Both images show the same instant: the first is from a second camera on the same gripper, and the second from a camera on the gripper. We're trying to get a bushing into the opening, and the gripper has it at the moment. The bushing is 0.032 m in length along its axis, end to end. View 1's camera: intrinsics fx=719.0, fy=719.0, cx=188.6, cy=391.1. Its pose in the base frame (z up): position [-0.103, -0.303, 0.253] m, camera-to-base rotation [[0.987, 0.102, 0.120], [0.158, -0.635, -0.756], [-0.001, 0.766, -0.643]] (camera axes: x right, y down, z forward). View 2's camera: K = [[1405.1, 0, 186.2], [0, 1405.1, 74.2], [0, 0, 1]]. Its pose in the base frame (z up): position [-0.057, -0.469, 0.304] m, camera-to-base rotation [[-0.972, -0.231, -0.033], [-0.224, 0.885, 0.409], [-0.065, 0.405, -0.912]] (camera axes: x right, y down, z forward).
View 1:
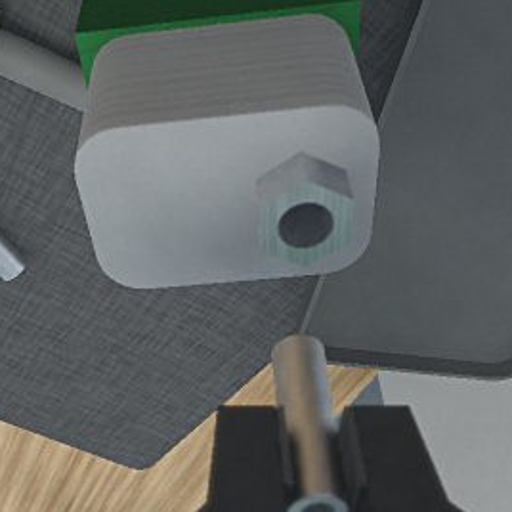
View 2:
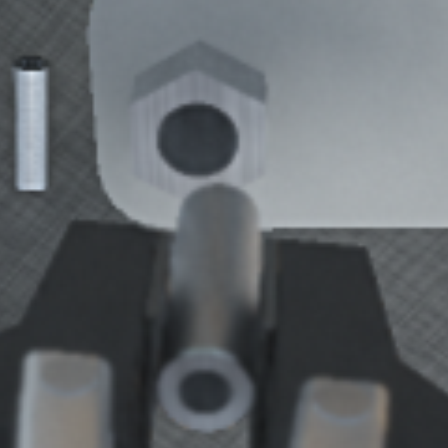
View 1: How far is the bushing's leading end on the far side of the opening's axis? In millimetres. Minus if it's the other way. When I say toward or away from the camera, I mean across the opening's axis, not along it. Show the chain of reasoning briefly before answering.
View 1: tip at [297, 353], opening at [305, 226]
View 2: tip at [219, 219], opening at [197, 140]
Let g be the gap along the axis, d the offset away from view 1's camera, and s the offset to the right in view 1
s ≈ -4.8 mm
In view 1 it looks 21.2 mm out along the axis: 0.61 g + 0.79 d + 0.02 s = 21.2
In view 2 it looks 8.5 mm out along the axis: 0.45 g - 0.86 d + 0.24 s = 8.5
Solving: g = 29.5 mm, d = 4.2 mm
Answer: 4.2
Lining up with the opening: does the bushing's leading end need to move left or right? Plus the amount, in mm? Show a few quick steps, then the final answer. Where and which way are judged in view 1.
Tip at [297, 353], opening at [305, 226]
Gap along the axis ≈ 29.2 mm
Pushed straight in, it lands at [283, 247]
Its miss has a component of 24.6 px left
Scale that way ≈ 5.11 px/mm
Offset = 24.6 / 5.11 = 4.8 mm
Answer: right, 4.8 mm
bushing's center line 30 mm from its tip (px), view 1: [316, 501]
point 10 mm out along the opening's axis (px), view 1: [311, 259]
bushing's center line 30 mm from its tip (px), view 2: [205, 380]
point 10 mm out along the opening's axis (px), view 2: [193, 176]
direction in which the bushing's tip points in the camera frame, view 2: [0.06, -0.40, 0.91]
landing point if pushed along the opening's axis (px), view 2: [228, 108]
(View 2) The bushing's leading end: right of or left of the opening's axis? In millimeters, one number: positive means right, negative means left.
3.6
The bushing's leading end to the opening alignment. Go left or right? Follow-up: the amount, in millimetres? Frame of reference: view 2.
left, 3.6 mm
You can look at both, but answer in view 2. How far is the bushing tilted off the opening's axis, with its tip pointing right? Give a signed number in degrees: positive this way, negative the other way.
0
